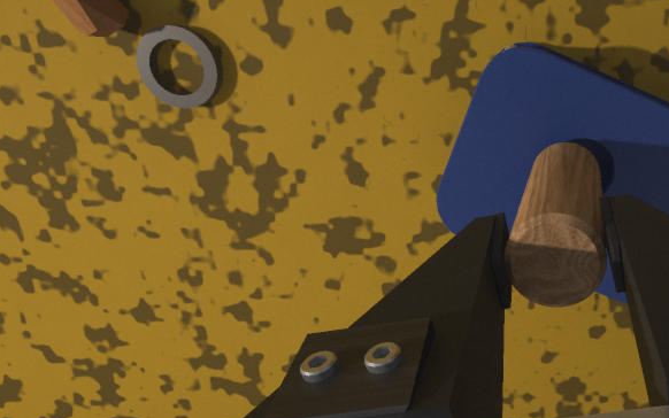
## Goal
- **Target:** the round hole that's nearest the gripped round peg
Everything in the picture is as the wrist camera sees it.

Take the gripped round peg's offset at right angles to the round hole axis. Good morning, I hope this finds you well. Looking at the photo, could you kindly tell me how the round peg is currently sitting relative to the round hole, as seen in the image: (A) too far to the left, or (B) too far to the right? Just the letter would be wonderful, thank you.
A
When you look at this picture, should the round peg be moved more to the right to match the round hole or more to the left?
right
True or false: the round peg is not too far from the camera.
True
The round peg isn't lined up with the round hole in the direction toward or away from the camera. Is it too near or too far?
Too near
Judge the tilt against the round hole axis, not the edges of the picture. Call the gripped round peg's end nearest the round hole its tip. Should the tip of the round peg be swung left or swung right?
It should be swung left.
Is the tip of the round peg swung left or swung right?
It's swung right.
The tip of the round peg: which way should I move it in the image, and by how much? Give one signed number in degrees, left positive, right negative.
3.5°
